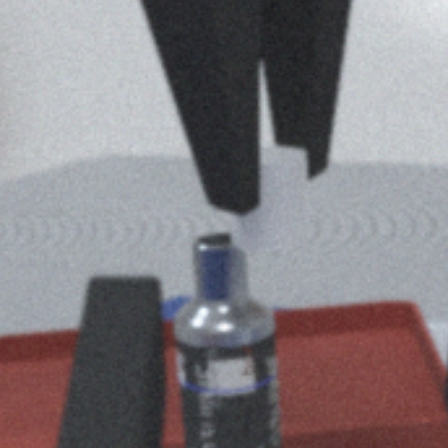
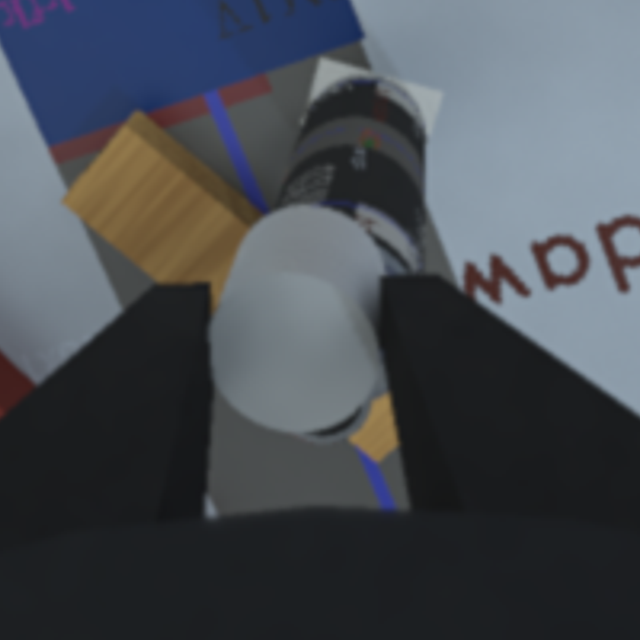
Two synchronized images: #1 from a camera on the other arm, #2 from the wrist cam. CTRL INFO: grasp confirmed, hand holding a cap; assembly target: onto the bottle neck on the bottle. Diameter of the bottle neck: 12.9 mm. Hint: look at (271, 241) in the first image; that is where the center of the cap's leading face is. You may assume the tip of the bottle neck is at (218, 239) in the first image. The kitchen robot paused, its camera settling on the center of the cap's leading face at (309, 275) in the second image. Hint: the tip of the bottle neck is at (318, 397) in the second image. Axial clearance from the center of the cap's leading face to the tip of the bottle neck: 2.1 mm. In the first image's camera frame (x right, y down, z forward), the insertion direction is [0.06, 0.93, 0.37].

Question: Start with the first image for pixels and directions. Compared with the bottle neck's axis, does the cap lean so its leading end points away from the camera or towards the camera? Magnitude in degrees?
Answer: 0°

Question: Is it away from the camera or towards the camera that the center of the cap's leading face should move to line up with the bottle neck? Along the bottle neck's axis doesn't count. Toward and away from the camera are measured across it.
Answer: away

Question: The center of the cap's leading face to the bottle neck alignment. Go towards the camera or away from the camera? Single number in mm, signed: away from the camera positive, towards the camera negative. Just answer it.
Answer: 11.3
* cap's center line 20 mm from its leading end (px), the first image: (266, 156)
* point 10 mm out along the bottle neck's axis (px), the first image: (215, 199)
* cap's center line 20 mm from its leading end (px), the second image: (292, 351)
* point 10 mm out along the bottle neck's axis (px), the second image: (311, 439)
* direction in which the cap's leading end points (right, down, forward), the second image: [0.18, -0.21, 0.96]
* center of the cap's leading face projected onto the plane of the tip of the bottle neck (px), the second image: (311, 268)
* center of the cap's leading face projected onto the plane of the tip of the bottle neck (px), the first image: (271, 250)
